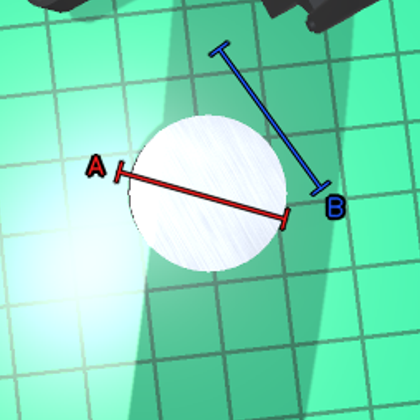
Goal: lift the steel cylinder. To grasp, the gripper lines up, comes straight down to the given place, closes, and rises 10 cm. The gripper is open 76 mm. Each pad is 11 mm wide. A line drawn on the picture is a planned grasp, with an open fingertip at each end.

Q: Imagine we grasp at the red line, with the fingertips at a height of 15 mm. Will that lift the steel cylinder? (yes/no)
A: yes
